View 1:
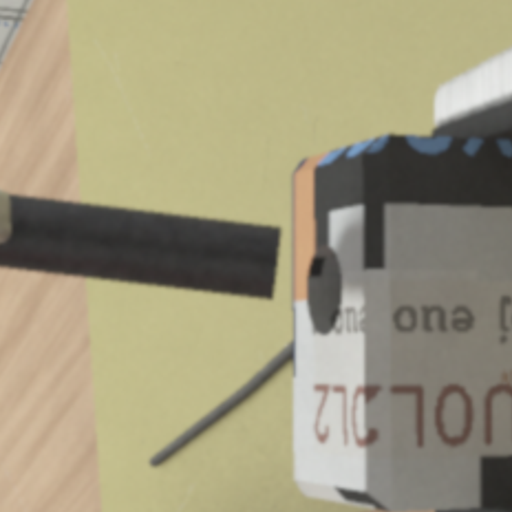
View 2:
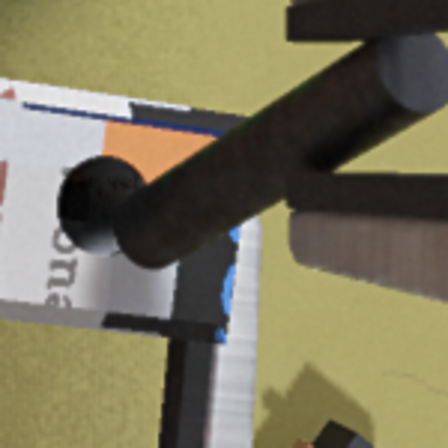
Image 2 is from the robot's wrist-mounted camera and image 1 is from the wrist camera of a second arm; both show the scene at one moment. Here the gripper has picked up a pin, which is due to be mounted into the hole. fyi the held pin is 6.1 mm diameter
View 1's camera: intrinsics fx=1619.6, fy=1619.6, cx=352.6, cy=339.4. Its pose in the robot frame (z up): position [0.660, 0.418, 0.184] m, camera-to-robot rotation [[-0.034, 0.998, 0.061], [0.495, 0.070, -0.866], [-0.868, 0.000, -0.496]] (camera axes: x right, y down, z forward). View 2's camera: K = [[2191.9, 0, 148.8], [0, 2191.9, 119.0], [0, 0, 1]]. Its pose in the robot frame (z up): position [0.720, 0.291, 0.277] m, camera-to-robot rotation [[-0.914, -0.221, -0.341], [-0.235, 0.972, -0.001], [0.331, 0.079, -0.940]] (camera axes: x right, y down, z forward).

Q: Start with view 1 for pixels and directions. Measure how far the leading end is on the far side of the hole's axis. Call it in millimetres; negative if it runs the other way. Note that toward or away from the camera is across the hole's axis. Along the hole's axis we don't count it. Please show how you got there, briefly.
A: View 1: leading end at [277, 263], hole at [324, 290]
View 2: leading end at [148, 231], hole at [104, 205]
Let g be the gap along the axis, d the offset away from view 1's camera, and s the offset downward in view 1
s ≈ -2.2 mm
In view 1 it looks 3.9 mm out along the axis: 0.92 g + 0.4 d = 3.9
In view 2 it looks 1.6 mm across the axis (down is positive): -0.99 d - 0.11 s = 1.6
Solving: g = 4.8 mm, d = -1.4 mm
Final answer: -1.4

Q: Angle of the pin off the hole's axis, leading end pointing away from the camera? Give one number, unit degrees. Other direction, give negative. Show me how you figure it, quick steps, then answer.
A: If it were straight, the pin would be seen about 68° from end-on
It's seen about 89° from end-on
Its rear end leans 89 - 68 = 21° away from the camera, so its leading end points toward the camera
Final answer: -21

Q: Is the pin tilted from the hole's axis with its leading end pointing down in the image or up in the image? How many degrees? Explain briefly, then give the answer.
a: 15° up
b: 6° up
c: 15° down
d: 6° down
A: Leading end at [277, 263]
20 mm back along its center line: [34, 234]
If it were straight, that would be at [37, 259]
The difference has a component of 26.4 px up in the image
At about 12.54 px/mm, that's 26.4 / 12.54 = 2.1 mm
Its rear end leans asin(2.1 / 20) = 6° that way, so its leading end points down in the image
Final answer: d
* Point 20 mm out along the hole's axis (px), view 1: [93, 287]
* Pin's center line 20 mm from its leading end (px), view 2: [290, 143]
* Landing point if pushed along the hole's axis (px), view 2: [127, 228]
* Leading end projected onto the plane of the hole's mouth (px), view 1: [331, 264]

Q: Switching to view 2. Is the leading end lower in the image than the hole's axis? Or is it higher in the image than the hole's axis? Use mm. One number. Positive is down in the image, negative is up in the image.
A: 1.6
